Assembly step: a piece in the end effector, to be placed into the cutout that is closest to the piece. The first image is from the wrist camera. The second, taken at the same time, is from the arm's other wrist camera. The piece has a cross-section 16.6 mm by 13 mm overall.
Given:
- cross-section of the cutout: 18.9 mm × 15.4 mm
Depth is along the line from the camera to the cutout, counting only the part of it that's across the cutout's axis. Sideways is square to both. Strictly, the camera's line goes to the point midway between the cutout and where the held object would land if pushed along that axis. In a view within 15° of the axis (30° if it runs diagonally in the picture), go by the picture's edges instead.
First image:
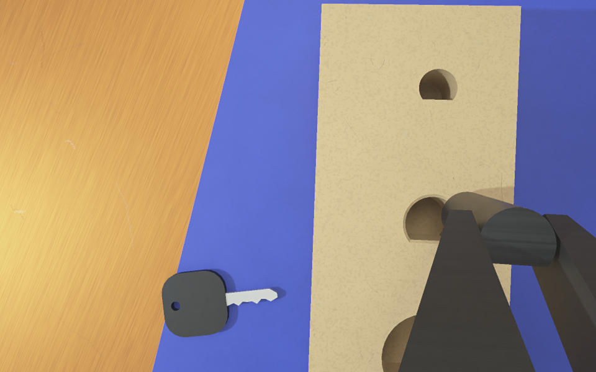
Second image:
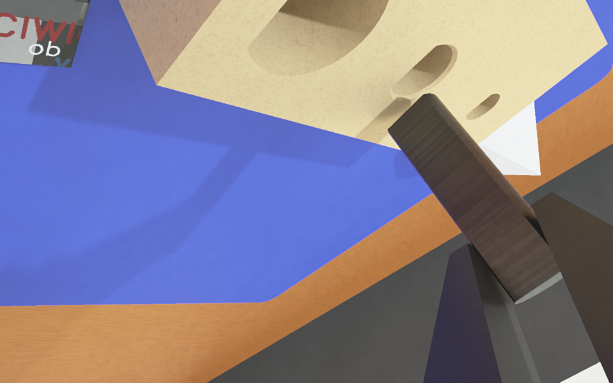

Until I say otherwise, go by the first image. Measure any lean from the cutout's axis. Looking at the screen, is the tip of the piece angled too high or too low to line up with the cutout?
Too high
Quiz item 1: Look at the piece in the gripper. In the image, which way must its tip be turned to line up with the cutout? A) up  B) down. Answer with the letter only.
B
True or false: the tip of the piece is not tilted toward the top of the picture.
False
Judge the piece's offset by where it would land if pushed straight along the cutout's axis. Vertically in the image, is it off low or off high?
High
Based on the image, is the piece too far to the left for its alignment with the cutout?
No
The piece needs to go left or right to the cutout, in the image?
Left
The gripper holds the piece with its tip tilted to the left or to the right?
The tip is tilted to the right.
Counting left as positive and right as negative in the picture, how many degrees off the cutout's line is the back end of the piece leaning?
4°
